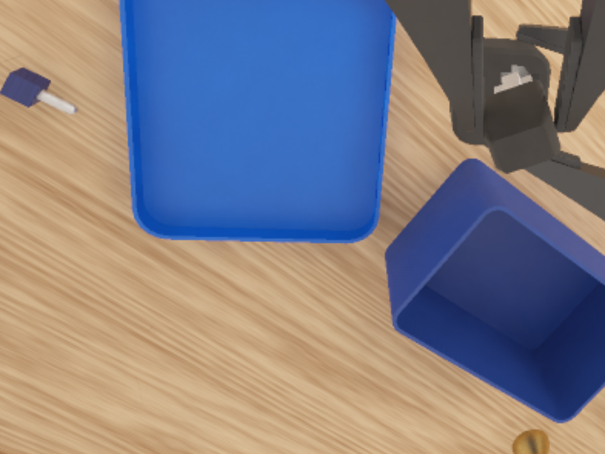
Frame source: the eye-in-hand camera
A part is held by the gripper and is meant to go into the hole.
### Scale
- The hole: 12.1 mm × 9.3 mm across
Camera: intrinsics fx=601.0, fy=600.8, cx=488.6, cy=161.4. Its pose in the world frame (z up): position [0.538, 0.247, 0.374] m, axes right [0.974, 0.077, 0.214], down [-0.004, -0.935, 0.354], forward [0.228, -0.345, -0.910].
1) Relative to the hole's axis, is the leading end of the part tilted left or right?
Right
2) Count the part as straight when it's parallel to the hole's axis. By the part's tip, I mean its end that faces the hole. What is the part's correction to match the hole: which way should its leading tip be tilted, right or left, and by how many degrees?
Left, 6 degrees
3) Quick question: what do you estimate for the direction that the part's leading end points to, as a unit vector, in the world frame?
[0.21, 0.05, -0.98]
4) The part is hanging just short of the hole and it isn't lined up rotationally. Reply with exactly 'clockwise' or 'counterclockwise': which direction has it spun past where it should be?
counterclockwise
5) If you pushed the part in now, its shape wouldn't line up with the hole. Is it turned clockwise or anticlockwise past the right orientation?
It's turned anticlockwise past it.
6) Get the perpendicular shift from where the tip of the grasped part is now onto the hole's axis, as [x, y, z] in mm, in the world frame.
[2.1, 0.5, 0.2]
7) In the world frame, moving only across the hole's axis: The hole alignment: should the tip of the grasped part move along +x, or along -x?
+x
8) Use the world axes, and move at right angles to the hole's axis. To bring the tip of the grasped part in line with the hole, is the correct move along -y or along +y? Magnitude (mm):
0 mm
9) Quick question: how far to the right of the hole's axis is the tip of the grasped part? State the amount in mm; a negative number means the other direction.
-2
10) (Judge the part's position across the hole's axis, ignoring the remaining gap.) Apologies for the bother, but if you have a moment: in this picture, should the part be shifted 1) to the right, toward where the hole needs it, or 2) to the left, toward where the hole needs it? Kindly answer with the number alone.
1
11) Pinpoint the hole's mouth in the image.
(519,84)
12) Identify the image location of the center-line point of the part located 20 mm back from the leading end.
(518,111)
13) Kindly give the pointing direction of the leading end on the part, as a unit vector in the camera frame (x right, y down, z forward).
[0.00, -0.39, 0.92]
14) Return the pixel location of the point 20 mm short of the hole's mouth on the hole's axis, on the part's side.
(530,101)
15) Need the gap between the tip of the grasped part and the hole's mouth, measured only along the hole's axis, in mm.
7
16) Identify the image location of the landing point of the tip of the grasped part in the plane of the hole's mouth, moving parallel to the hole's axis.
(512,85)
